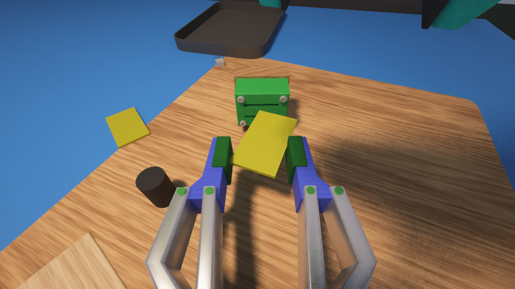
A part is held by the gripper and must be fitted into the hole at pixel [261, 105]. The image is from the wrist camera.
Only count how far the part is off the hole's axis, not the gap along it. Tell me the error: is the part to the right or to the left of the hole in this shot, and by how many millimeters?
To the right, 13.9 millimeters

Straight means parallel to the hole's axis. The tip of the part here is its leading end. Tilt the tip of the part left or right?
Left

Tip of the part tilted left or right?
Right

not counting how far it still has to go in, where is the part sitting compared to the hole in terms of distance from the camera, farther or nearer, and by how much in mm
nearer, 6.9 mm

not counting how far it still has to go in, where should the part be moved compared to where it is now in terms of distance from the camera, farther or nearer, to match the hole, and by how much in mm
farther, 6.9 mm

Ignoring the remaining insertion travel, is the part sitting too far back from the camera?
No.

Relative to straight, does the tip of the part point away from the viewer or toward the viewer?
away

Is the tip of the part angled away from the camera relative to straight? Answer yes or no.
yes
